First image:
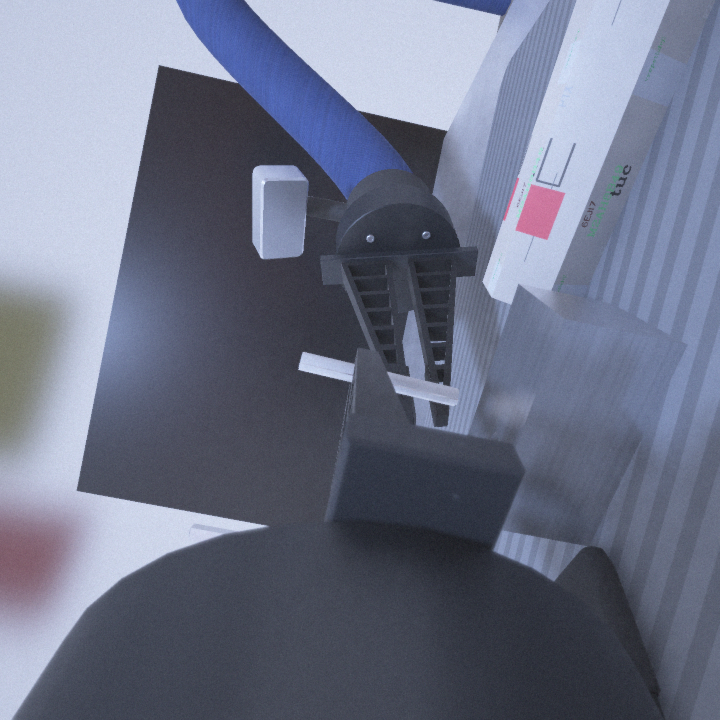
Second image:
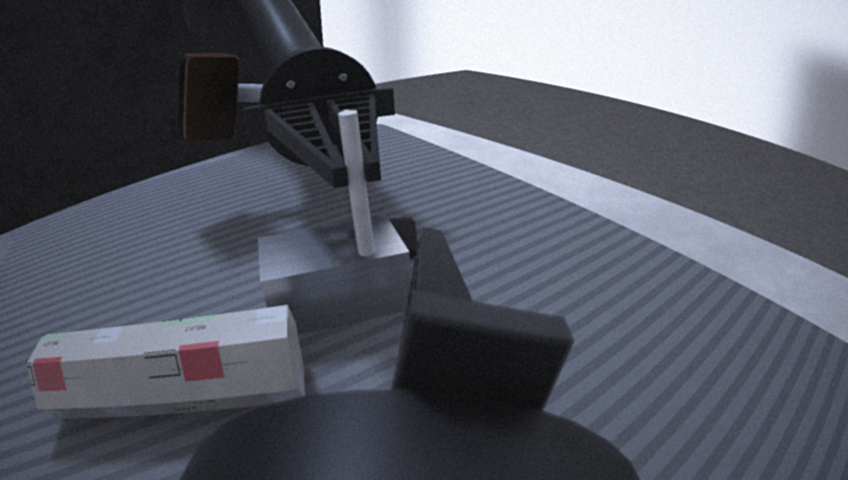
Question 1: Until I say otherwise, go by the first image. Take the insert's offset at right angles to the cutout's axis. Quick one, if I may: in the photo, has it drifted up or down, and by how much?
Up, 14 mm
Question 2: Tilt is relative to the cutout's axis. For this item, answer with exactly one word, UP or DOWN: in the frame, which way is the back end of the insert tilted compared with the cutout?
UP
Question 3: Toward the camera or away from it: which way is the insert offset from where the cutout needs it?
Away
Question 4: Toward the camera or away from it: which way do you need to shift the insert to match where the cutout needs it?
Toward
